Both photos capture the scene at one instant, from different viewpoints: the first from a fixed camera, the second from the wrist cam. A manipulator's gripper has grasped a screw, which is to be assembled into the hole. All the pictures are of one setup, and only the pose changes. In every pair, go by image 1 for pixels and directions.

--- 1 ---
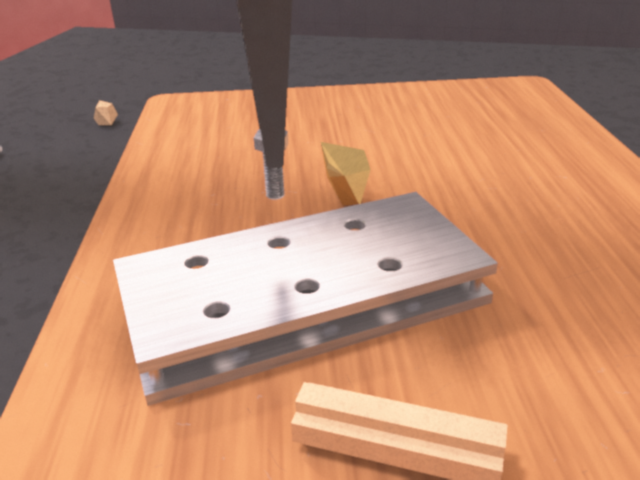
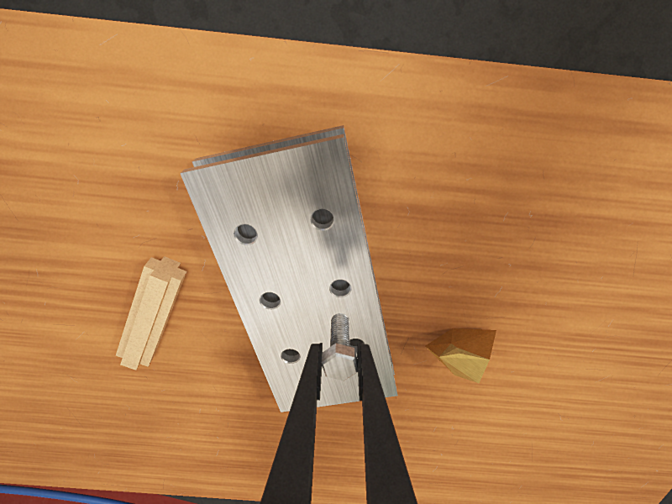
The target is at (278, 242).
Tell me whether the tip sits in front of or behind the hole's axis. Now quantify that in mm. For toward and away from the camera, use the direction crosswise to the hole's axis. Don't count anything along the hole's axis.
0.0 mm
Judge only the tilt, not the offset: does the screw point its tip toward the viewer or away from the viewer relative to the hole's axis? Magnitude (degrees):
0°
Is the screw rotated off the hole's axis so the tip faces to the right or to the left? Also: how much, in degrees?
0°
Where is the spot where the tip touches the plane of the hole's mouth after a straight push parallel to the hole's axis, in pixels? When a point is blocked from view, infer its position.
(278, 242)
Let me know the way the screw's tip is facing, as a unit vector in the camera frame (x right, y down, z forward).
[0.03, 0.84, 0.54]
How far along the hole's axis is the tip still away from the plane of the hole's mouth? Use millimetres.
23.5 mm

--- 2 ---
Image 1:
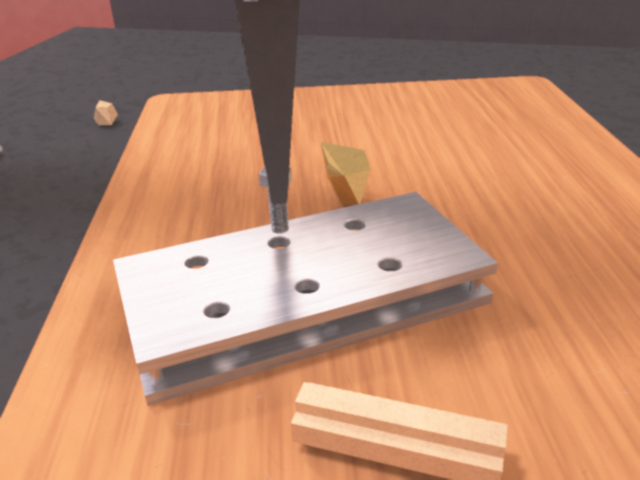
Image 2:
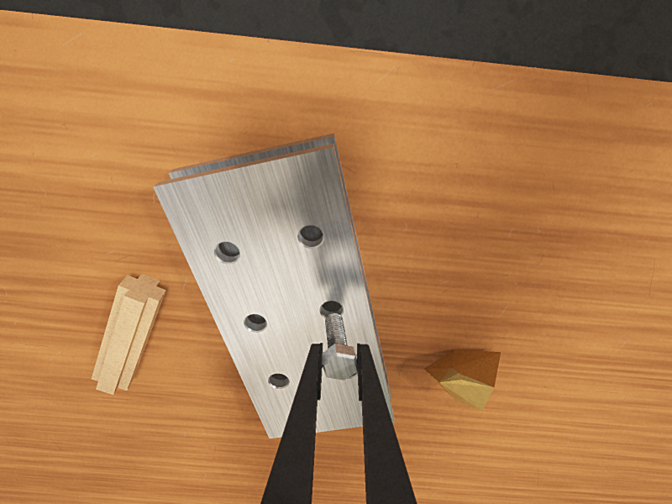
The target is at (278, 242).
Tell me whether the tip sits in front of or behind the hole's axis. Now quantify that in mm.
behind, 1.2 mm
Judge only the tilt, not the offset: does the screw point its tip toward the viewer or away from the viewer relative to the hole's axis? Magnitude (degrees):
toward, 6°
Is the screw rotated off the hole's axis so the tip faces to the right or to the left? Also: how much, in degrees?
right, 1°
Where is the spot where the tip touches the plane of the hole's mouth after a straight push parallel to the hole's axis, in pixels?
(280, 240)
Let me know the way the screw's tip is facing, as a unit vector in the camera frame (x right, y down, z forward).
[0.05, 0.89, 0.45]
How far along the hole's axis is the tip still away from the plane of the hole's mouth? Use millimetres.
5.5 mm

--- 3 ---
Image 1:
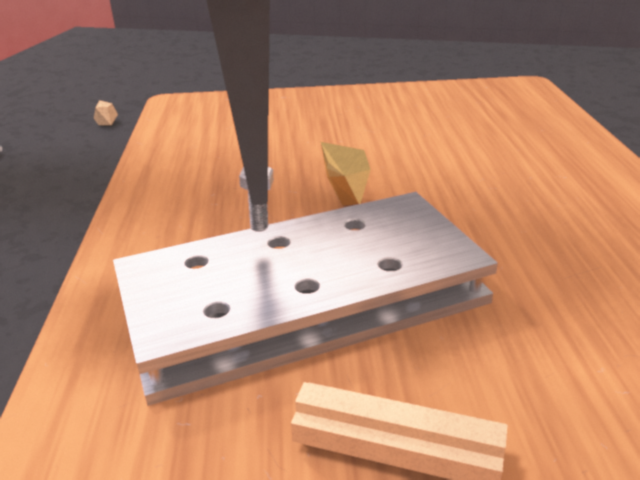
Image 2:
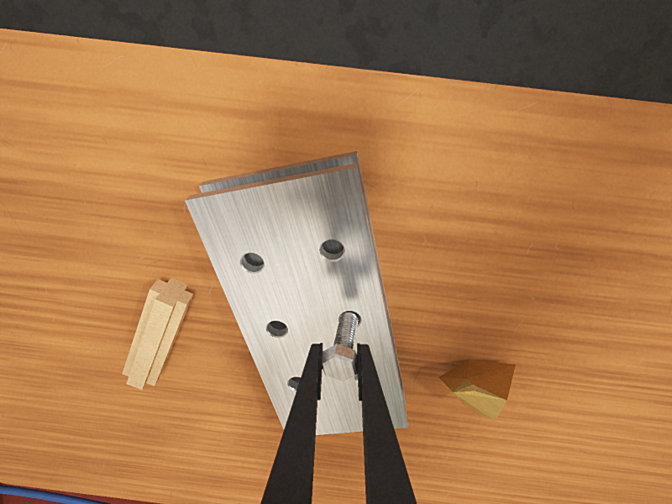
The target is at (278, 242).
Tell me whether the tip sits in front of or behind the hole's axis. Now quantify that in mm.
in front, 0.7 mm
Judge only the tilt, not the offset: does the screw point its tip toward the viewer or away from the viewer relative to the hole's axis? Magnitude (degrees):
away, 5°
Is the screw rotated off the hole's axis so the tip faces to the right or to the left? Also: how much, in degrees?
left, 2°
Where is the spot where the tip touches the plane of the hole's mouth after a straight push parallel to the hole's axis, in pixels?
(261, 244)
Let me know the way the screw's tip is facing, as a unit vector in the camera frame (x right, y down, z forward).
[-0.01, 0.79, 0.61]
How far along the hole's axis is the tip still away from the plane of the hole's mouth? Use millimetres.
9.1 mm

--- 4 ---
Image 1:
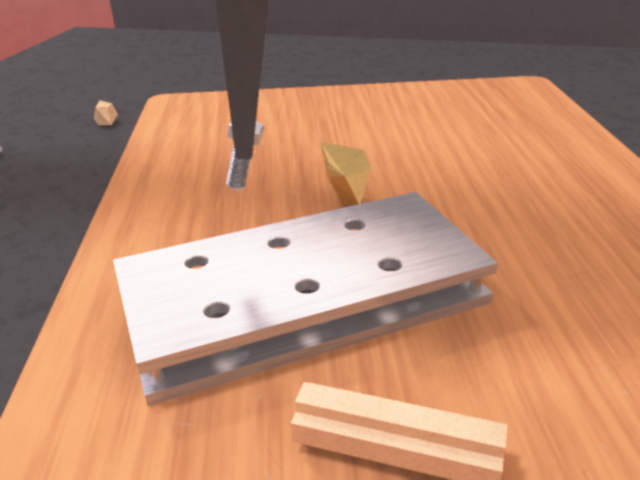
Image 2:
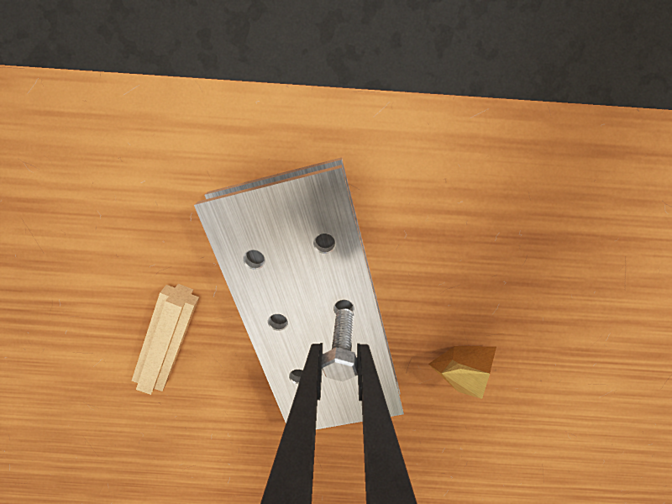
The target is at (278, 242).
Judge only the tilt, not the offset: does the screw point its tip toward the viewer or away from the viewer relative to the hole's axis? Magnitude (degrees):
away, 5°
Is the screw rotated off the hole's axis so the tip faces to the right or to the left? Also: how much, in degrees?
left, 15°
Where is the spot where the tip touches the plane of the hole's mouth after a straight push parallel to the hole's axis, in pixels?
(242, 245)
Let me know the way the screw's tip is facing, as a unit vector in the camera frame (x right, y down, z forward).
[-0.24, 0.79, 0.56]
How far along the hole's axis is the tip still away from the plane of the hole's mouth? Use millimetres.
29.7 mm

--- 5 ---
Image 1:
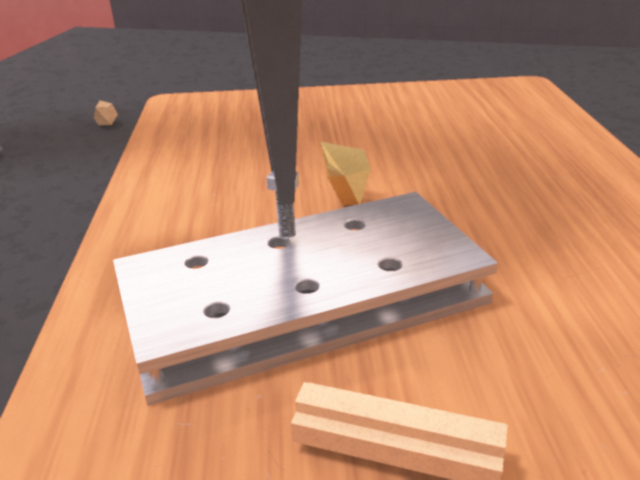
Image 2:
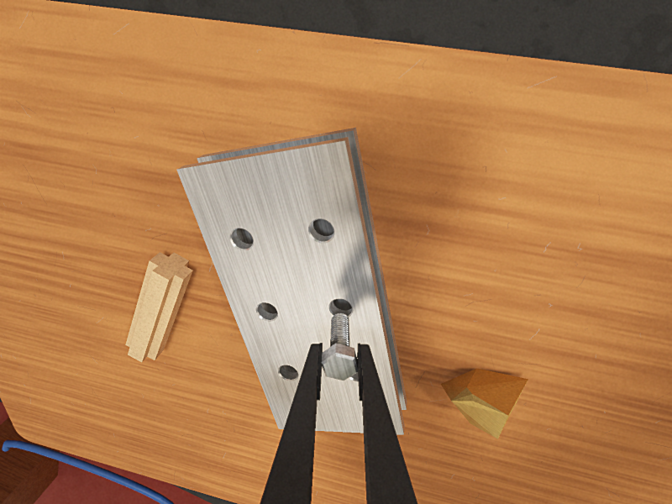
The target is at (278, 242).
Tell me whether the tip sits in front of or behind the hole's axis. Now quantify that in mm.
behind, 0.7 mm
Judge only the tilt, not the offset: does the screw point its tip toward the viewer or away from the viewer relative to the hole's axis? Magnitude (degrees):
toward, 12°
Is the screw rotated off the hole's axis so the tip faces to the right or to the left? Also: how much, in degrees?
right, 1°
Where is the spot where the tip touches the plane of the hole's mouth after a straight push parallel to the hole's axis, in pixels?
(287, 241)
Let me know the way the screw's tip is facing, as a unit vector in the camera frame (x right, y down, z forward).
[0.05, 0.93, 0.35]
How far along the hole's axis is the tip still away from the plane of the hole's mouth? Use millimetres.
2.8 mm
